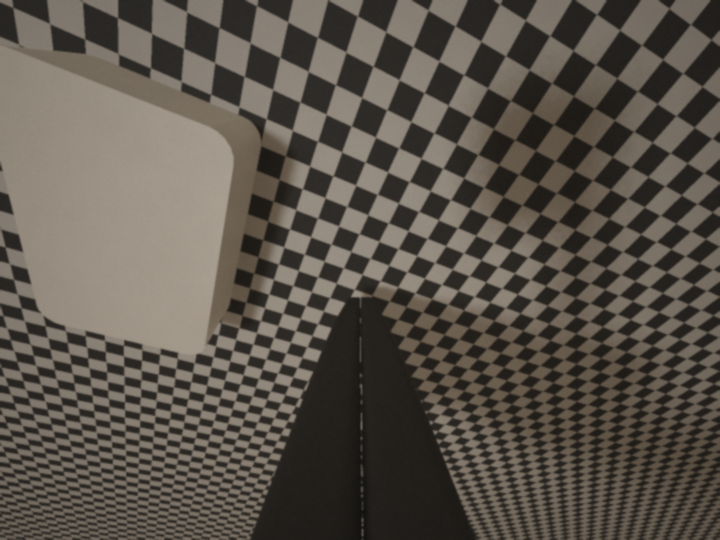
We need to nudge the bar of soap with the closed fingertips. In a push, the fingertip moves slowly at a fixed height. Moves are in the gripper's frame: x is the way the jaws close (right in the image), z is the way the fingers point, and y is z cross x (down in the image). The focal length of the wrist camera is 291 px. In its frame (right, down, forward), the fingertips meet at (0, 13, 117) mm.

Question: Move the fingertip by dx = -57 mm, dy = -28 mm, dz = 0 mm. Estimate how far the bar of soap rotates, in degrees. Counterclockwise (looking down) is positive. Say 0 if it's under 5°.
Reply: 0

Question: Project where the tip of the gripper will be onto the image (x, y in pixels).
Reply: (198, 242)

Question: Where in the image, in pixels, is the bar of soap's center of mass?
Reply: (147, 227)
